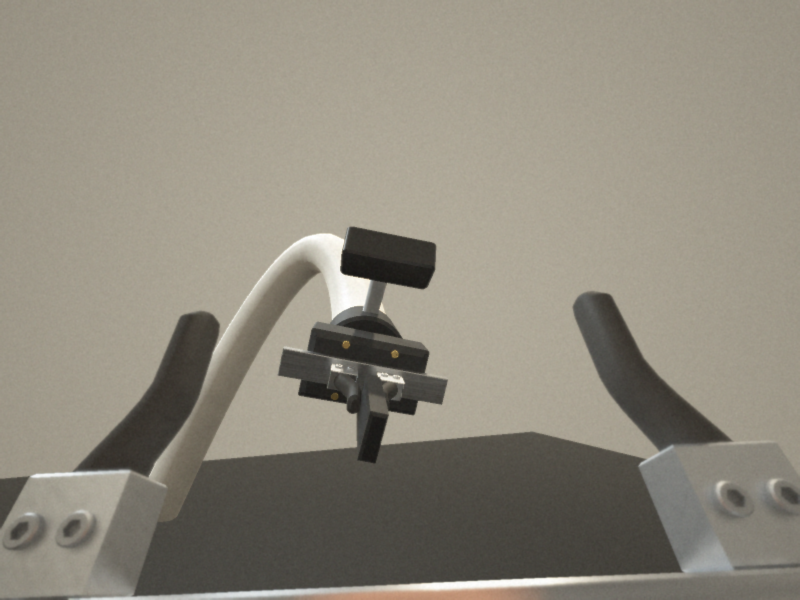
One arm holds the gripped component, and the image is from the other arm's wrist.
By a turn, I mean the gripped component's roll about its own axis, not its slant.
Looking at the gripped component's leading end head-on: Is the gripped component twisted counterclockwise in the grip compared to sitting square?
No
